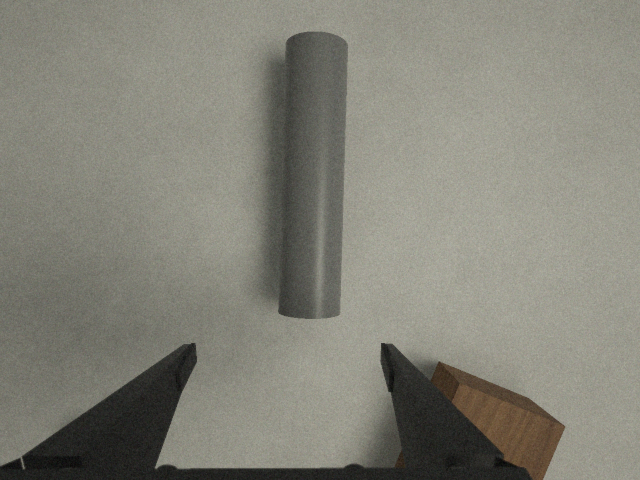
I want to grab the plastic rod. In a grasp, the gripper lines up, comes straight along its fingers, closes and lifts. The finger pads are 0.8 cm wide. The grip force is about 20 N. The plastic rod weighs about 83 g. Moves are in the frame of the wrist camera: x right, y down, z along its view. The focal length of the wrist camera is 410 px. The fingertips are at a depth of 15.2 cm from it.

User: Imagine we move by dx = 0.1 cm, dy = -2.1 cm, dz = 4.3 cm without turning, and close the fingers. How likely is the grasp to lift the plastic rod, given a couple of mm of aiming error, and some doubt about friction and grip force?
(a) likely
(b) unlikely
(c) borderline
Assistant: c

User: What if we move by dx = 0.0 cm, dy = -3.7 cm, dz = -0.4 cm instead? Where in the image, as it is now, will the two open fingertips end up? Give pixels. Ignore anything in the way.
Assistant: [193, 252] and [381, 252]

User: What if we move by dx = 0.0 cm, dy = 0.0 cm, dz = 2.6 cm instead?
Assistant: [214, 335] and [371, 335]

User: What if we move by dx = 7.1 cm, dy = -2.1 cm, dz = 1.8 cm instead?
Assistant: [381, 289] and [544, 289]

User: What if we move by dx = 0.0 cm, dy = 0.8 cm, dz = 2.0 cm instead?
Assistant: [211, 358] and [373, 358]
